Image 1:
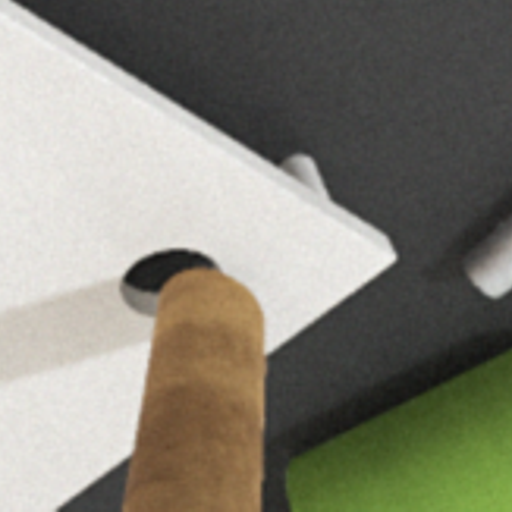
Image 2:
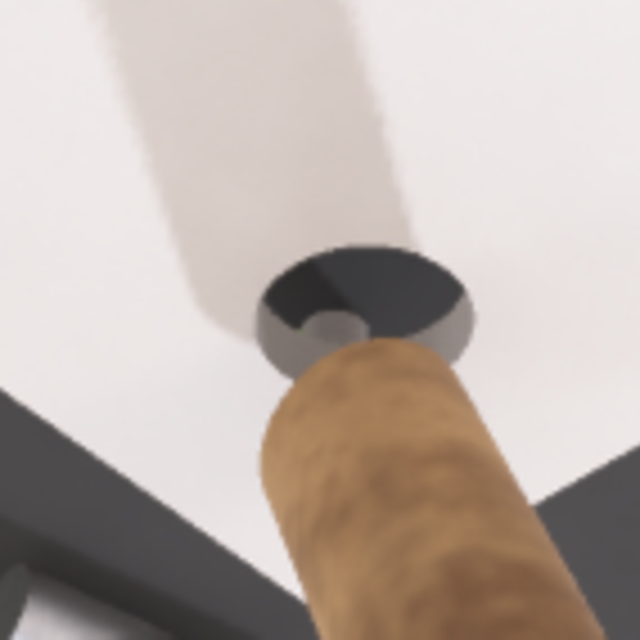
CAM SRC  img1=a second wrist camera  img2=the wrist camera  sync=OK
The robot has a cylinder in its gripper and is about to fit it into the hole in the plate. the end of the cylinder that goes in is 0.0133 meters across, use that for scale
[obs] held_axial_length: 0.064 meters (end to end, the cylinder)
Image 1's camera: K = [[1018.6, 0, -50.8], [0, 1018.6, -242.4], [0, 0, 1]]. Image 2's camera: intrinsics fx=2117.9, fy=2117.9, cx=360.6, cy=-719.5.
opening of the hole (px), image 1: [171, 284]
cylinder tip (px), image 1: [211, 316]
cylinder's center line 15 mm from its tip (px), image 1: [201, 410]
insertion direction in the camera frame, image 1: [-0.03, -0.43, 0.90]
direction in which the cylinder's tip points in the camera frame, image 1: [0.31, -0.20, 0.93]
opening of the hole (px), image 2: [364, 323]
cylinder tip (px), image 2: [365, 442]
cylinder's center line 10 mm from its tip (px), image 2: [421, 558]
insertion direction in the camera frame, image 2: [-0.03, -0.43, 0.90]
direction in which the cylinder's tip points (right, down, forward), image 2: [-0.31, -0.13, 0.94]
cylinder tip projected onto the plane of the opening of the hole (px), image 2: [363, 366]
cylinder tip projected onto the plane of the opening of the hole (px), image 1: [200, 280]

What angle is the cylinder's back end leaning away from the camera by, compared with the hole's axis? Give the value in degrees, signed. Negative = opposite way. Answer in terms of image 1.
-18

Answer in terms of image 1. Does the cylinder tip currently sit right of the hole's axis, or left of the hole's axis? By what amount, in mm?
right, 3.9 mm

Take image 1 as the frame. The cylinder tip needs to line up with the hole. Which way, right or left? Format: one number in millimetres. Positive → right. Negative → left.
-3.9

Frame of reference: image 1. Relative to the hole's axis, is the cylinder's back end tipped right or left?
left

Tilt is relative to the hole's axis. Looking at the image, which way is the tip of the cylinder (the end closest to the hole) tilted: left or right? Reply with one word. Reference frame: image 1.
right

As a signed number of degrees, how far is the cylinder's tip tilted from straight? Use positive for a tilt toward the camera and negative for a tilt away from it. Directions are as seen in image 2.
-17°

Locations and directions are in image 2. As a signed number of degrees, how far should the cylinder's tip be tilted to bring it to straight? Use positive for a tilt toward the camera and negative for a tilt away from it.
+17°
